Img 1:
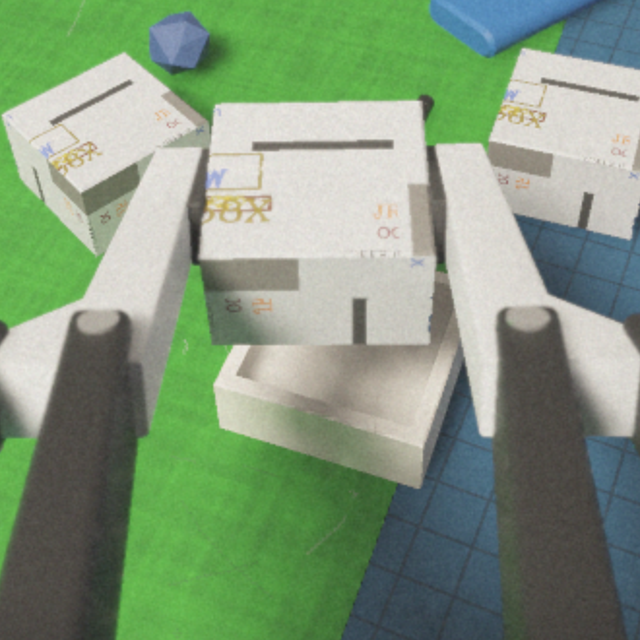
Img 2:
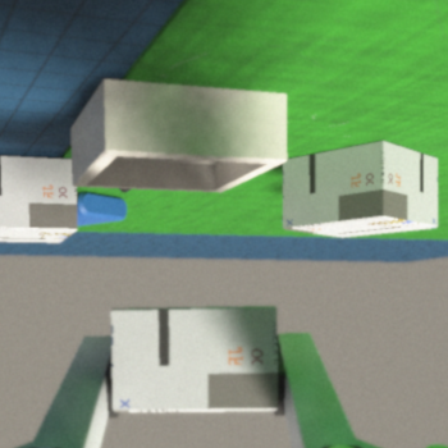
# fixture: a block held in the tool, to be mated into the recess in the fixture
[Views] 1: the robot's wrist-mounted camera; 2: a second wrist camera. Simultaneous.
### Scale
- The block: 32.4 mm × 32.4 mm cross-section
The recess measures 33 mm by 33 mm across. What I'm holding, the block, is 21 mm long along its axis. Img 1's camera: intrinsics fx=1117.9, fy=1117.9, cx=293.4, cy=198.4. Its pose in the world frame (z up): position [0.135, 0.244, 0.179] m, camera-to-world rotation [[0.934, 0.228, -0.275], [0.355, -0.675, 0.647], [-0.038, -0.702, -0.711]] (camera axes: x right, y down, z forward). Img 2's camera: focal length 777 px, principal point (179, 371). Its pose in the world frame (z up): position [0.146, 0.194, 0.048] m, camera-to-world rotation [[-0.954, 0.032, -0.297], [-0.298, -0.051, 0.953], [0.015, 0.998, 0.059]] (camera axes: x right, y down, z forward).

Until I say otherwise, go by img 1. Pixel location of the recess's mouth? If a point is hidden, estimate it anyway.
(351, 330)
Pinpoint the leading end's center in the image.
(320, 264)
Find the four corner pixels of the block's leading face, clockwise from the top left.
(228, 196), (413, 193), (425, 343), (215, 345)
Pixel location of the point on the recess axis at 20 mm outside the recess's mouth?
(351, 258)
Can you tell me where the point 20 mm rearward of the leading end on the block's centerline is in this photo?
(317, 175)
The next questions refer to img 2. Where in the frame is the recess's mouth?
(171, 175)
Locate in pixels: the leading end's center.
(195, 308)
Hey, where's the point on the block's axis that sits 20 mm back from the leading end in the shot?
(196, 401)
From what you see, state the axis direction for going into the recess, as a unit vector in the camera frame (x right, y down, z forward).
[-0.02, -1.00, -0.06]
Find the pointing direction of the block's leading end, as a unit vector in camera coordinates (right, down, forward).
[-0.02, -1.00, -0.06]
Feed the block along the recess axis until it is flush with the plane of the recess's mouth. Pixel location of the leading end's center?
(193, 165)
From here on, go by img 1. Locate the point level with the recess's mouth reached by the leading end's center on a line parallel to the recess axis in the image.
(324, 377)
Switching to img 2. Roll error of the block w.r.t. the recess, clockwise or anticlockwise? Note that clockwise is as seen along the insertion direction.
anticlockwise
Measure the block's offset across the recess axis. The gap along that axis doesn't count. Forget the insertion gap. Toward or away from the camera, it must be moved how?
Away from the camera
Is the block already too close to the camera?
Yes
